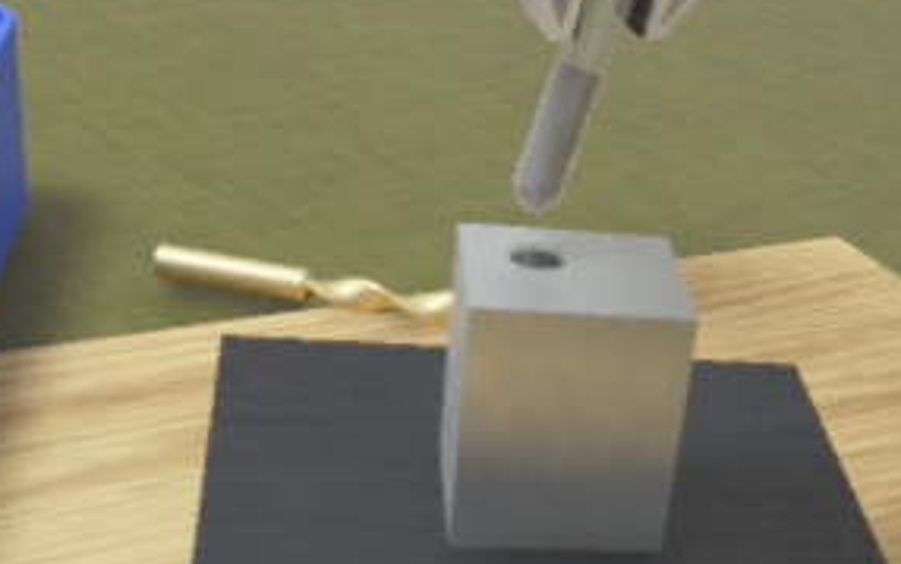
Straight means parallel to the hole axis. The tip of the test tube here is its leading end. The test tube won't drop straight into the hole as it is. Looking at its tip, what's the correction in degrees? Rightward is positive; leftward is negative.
+14°
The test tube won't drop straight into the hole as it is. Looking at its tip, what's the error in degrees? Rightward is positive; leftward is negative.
-14°
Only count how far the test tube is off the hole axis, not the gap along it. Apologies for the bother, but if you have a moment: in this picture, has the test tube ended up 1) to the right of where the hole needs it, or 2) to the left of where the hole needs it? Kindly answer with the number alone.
2
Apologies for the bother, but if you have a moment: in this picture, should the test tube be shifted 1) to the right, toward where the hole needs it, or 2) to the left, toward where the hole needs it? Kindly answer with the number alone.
1
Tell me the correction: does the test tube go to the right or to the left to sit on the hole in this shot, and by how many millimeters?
To the right, 2.0 millimeters
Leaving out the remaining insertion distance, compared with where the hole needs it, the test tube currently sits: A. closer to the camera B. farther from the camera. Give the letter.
B
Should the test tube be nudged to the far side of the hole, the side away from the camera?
No
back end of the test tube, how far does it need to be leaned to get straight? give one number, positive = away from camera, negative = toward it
-13°
